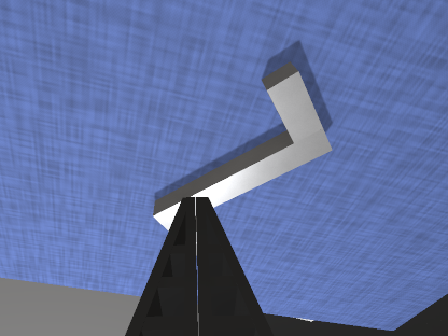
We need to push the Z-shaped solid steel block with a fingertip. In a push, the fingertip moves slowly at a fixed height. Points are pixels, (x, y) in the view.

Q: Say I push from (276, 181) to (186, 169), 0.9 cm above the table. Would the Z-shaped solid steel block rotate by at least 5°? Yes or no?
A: Yes
